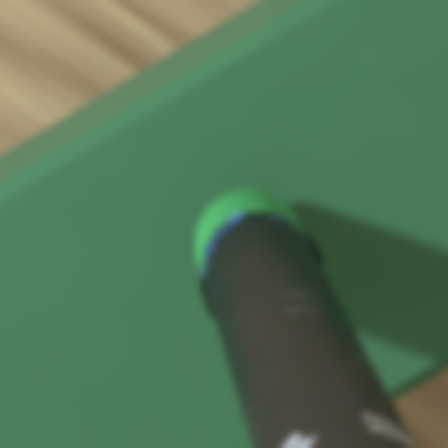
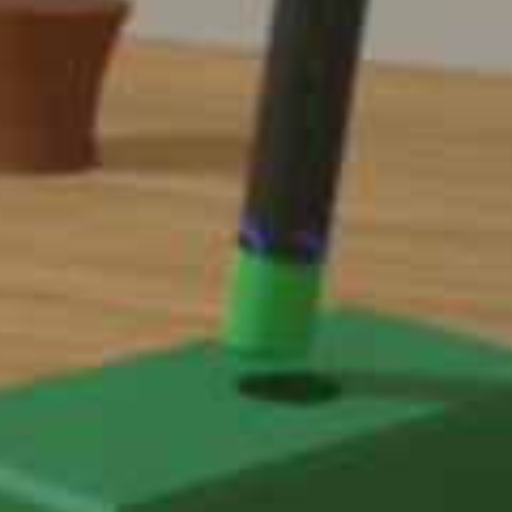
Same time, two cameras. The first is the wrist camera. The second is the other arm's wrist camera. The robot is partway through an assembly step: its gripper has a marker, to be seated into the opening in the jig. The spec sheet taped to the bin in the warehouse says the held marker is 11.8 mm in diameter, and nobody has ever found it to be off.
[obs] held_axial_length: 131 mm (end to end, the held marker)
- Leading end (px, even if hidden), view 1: [247, 241]
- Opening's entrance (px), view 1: [263, 281]
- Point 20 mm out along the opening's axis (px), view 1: [263, 317]
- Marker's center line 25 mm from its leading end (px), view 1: [267, 290]
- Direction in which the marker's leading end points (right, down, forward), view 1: [-0.09, -0.08, 0.99]
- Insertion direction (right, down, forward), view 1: [0.00, -0.06, 1.00]
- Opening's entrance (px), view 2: [289, 388]
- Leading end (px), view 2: [265, 349]
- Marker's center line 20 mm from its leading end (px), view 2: [289, 198]
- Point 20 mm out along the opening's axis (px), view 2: [299, 234]
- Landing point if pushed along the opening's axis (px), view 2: [263, 377]
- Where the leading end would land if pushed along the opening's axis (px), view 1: [247, 236]
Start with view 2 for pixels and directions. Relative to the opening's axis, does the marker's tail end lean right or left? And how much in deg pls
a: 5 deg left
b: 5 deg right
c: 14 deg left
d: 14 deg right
b
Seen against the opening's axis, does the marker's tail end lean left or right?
Right
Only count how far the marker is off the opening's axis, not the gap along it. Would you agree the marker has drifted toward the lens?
No
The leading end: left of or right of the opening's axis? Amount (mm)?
3.3 mm left
